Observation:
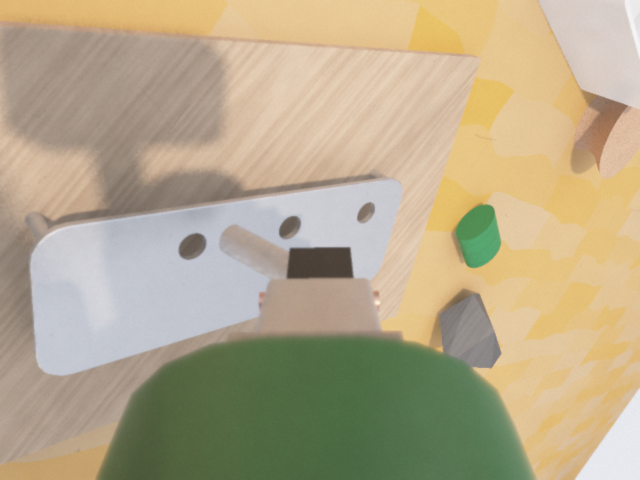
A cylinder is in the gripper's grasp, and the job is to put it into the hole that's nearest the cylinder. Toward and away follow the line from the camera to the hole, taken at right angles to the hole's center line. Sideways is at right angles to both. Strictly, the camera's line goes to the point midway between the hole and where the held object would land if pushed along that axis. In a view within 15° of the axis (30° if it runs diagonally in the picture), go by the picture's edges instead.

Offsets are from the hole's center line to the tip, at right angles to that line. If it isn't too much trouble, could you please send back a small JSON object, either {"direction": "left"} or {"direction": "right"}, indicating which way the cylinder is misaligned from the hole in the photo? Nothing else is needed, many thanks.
{"direction": "right"}

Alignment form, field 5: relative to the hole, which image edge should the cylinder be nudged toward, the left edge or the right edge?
Left edge

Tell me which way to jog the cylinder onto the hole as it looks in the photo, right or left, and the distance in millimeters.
Left, 11.1 millimeters

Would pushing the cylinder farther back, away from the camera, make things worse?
No

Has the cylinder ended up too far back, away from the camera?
No

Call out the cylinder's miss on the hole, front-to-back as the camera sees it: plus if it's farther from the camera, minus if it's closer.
-2.2 mm

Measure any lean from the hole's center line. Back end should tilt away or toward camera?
toward

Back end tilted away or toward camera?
away

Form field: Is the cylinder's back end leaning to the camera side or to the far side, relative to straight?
The back end leans 7° to the far side.

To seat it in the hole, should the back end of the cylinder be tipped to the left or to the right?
left
